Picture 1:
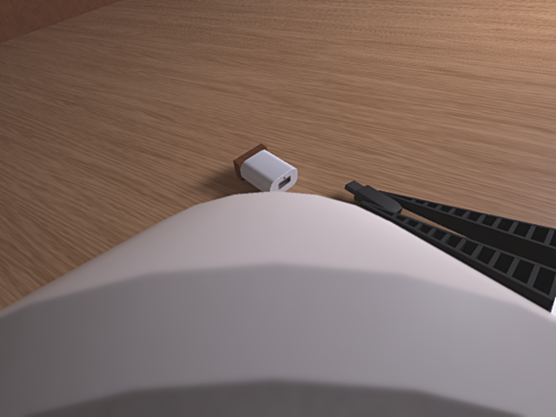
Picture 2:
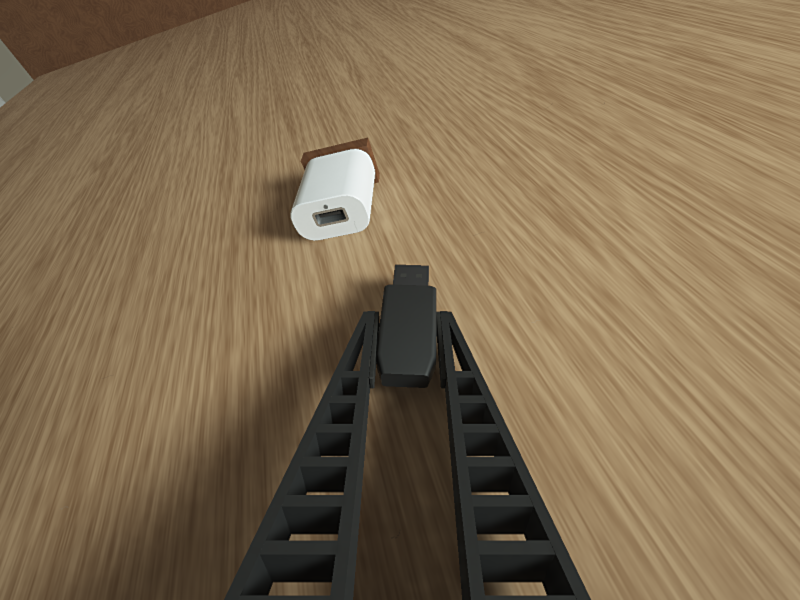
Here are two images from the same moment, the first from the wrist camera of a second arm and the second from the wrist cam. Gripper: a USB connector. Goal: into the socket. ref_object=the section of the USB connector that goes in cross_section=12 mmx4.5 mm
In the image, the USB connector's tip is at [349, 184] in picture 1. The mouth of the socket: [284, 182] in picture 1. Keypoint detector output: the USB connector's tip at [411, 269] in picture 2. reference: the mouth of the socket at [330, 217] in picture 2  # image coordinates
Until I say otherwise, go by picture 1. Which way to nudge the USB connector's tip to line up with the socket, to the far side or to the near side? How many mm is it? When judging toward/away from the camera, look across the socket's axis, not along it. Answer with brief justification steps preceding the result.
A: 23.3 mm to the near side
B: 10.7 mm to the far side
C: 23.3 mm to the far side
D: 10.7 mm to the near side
Picture 1: leading end at [349, 184], socket at [284, 182]
Picture 2: leading end at [411, 269], socket at [330, 217]
Let g be the gap along the axis, d the offset away from picture 1's camera, and s the offset downward in picture 1
s ≈ -26.8 mm
In picture 1 it looks 46.3 mm out along the axis: 0.83 g + 0.56 d + 0.04 s = 46.3
In picture 2 it looks 31.3 mm across the axis (right is positive): 0.94 d - 0.35 s = 31.3
Solving: g = 41.3 mm, d = 23.3 mm
So: A
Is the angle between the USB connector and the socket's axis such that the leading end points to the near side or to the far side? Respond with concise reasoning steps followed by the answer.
If it were straight, the USB connector would be seen about 67° from end-on
It's seen about 65° from end-on
Its tail end leans 67 - 65 = 2° to the near side, so its leading end points to the far side
So: Far side
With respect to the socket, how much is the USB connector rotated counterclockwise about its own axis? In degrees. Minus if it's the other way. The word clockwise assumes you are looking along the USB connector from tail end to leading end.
-14
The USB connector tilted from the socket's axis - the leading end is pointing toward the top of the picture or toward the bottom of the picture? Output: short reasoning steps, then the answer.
Leading end at [349, 184]
30 mm back along its center line: [379, 202]
If it were straight, that would be at [380, 201]
The difference has a component of 1.3 px toward the bottom of the picture
At about 1.3 px/mm, that's 1.3 / 1.3 = 1.0 mm
Its tail end leans asin(1.0 / 30) = 2° that way, so its leading end points toward the top of the picture
So: Up
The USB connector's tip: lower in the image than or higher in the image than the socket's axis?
Higher
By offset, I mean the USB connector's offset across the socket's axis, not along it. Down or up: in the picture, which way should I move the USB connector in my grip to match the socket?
down
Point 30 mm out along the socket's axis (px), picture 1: [310, 199]
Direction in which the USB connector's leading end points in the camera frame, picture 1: [-0.65, -0.53, 0.55]
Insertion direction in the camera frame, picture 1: [-0.68, -0.50, 0.53]
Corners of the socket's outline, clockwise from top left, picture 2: [314, 215], [342, 209], [346, 219], [318, 224]
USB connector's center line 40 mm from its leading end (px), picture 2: [405, 362]
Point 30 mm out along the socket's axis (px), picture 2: [320, 262]
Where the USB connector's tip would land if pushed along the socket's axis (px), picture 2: [411, 203]
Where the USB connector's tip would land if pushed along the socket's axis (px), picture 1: [312, 163]
